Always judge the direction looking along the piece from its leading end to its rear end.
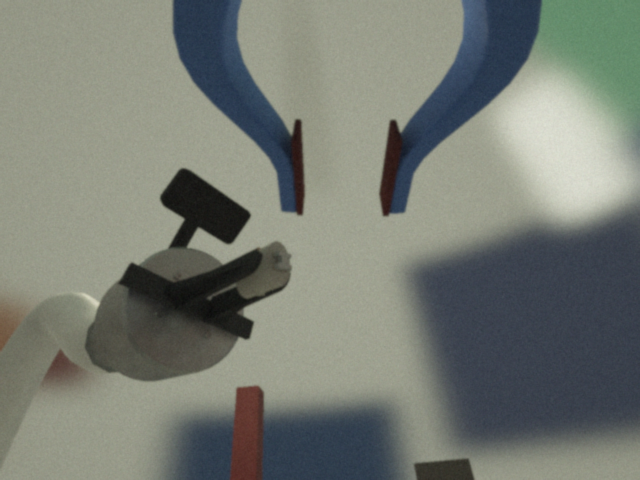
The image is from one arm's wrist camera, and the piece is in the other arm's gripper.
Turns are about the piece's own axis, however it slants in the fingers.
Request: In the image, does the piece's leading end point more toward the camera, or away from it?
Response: Toward

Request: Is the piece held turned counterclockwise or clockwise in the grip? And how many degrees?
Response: 19° counterclockwise

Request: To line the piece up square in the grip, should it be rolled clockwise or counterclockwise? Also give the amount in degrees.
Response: 19° clockwise
